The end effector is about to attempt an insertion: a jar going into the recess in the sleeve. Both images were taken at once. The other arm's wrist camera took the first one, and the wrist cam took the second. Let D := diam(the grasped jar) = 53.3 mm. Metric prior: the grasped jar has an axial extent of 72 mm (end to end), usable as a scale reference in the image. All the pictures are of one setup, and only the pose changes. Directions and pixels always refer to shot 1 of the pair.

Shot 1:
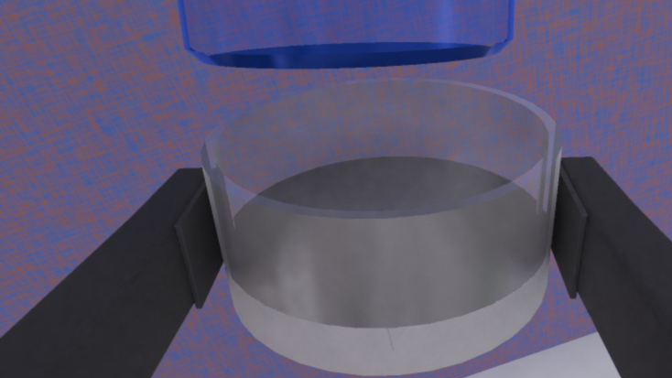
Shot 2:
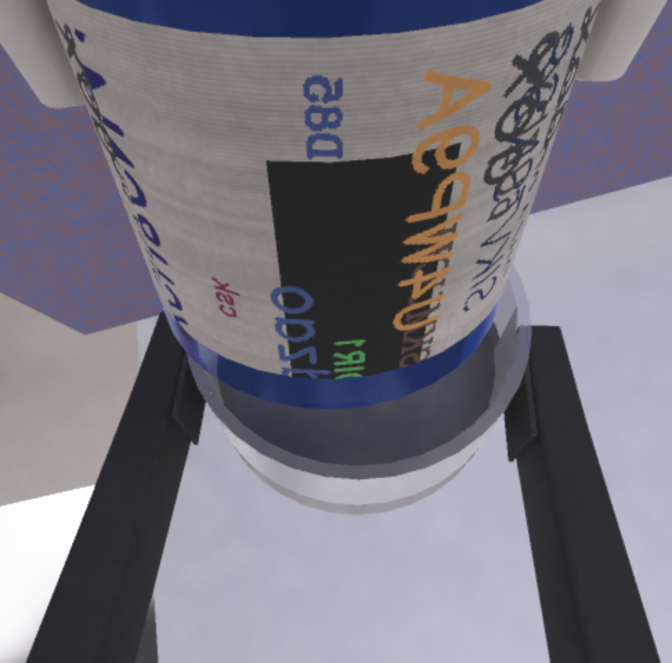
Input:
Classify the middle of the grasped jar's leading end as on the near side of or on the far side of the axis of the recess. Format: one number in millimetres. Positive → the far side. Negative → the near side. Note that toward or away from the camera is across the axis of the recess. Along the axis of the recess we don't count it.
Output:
-2.9
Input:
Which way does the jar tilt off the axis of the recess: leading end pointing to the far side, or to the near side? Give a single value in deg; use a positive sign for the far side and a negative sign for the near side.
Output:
-10.2

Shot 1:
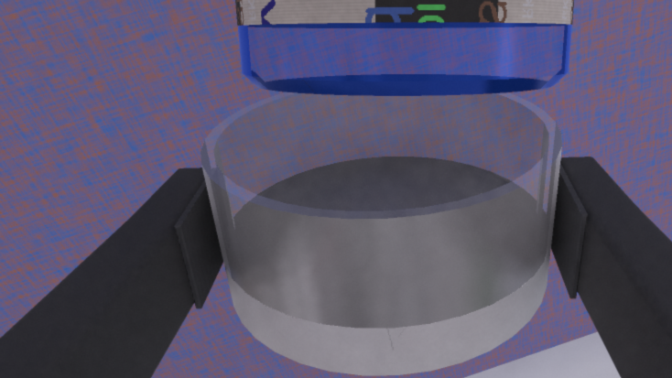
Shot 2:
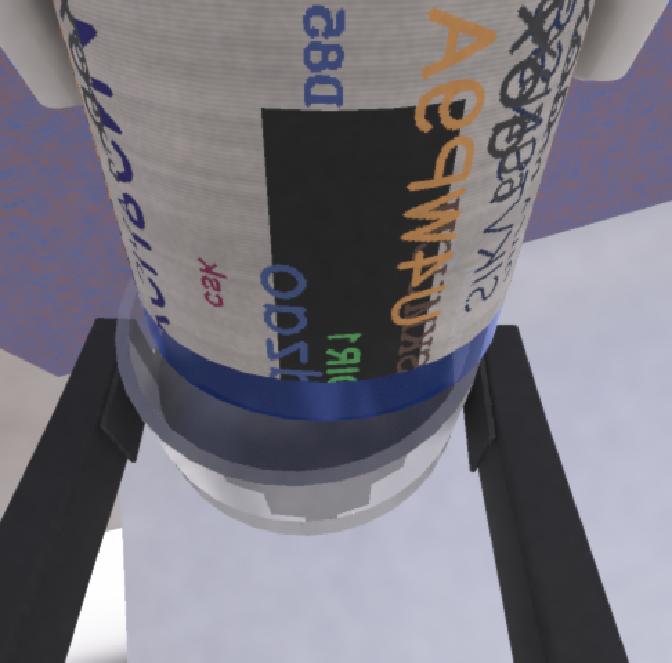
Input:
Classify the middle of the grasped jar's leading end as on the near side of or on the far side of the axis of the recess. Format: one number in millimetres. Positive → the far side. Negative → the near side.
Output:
-5.3
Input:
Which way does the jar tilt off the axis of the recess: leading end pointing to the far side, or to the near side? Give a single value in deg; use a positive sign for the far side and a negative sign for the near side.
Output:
-13.5

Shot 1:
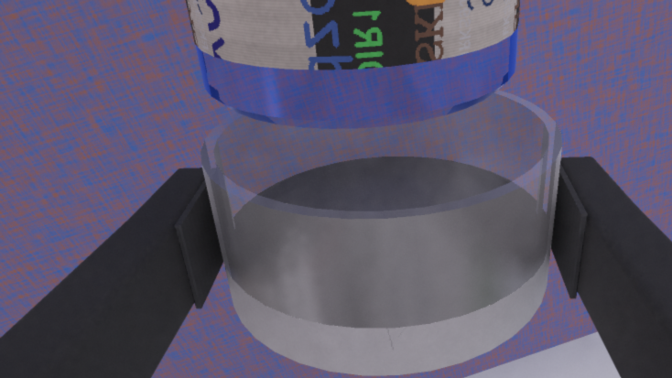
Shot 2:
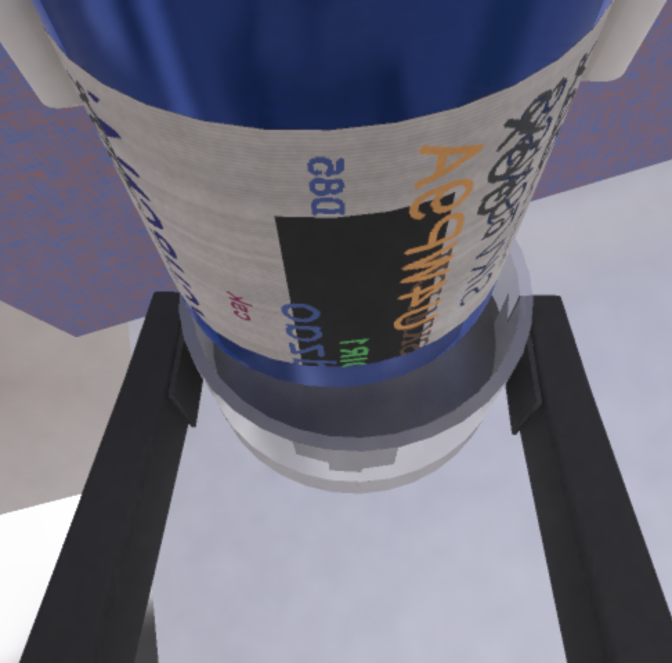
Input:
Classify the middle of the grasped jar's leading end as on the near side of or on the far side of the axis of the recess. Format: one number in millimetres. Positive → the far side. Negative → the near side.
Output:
-0.1
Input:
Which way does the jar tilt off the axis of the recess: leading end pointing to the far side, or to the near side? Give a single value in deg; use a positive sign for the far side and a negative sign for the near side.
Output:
0.2

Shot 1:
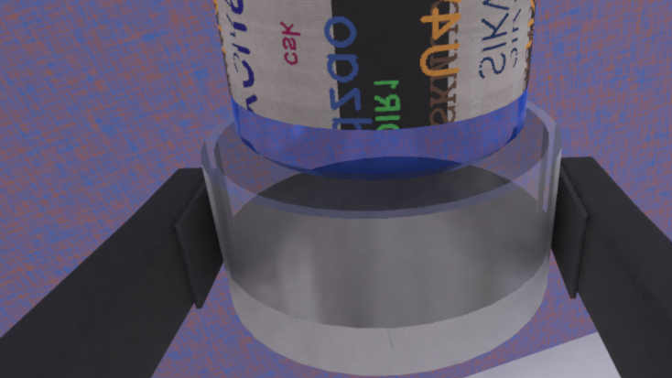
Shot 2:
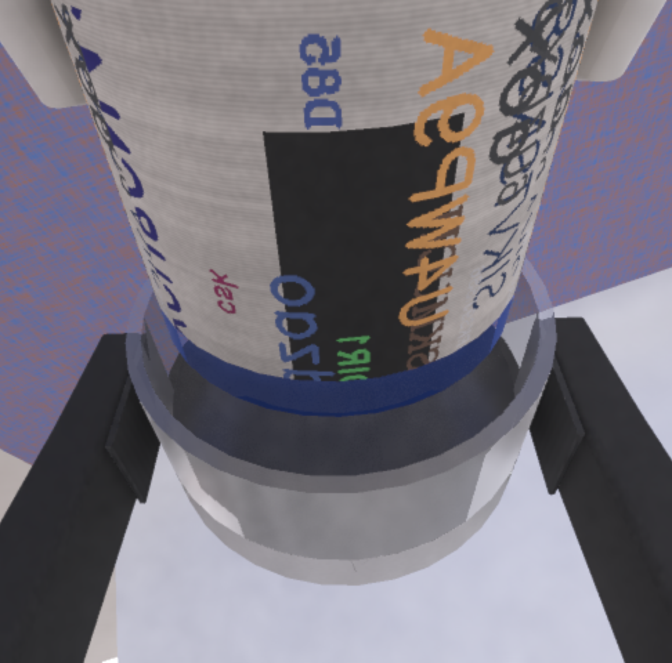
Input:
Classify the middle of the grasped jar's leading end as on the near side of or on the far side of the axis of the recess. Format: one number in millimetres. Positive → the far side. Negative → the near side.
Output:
3.0
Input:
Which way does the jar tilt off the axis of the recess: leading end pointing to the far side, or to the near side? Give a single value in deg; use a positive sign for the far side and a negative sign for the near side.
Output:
0.0

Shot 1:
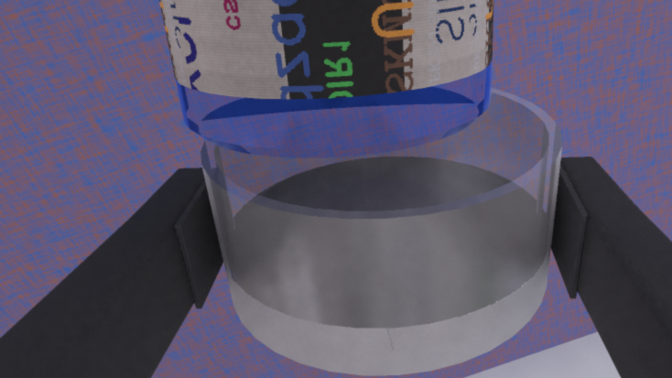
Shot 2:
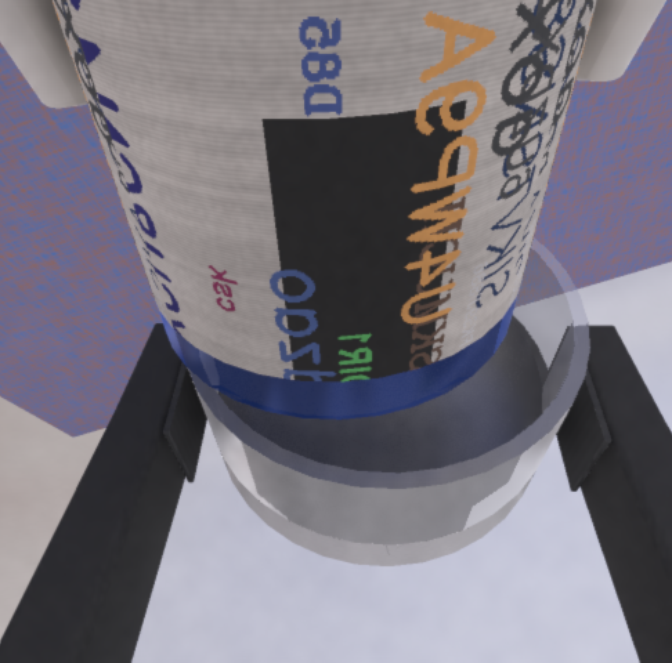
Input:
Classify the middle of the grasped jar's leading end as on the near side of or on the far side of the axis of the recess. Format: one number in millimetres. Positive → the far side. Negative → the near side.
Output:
-0.9
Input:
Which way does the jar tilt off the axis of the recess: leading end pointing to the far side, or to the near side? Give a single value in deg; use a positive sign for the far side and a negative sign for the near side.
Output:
-5.1

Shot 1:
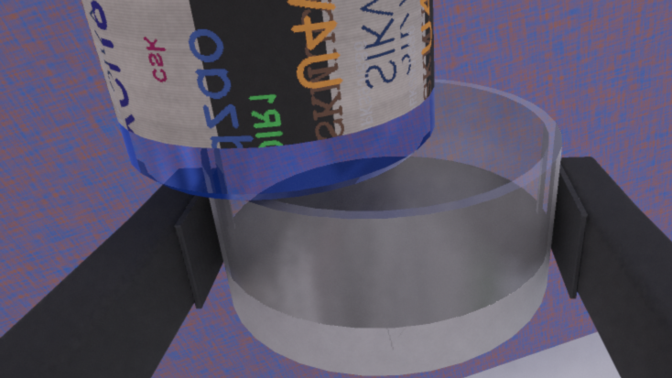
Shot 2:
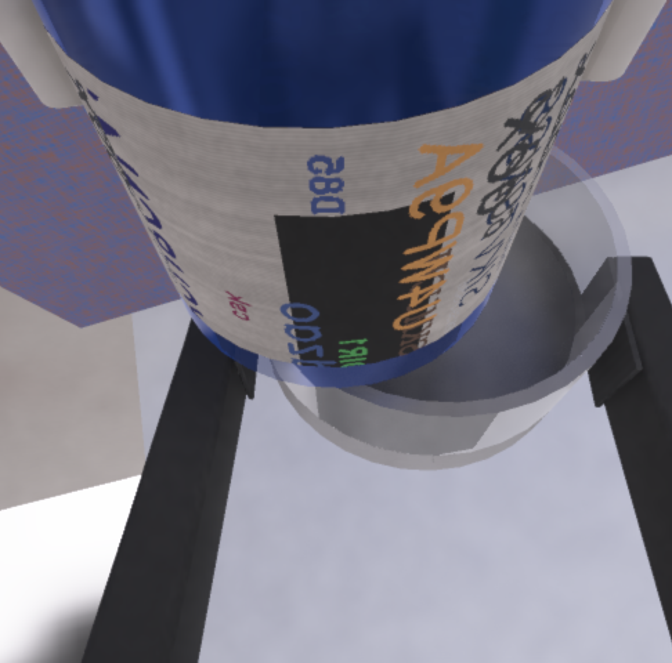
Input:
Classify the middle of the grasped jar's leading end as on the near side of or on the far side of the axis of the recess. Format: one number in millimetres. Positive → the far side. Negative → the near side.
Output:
-0.7
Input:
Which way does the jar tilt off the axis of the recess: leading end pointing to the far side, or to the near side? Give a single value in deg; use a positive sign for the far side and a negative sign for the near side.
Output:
-0.2
